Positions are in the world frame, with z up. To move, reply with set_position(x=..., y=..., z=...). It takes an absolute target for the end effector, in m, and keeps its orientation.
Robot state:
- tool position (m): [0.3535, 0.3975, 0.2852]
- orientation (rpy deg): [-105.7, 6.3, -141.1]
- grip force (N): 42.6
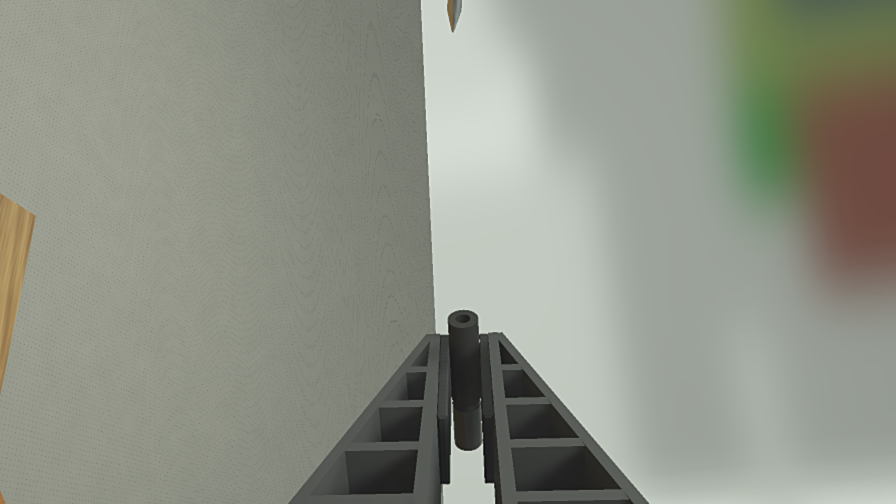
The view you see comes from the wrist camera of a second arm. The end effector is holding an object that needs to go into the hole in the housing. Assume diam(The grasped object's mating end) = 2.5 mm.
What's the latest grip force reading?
42.6 N
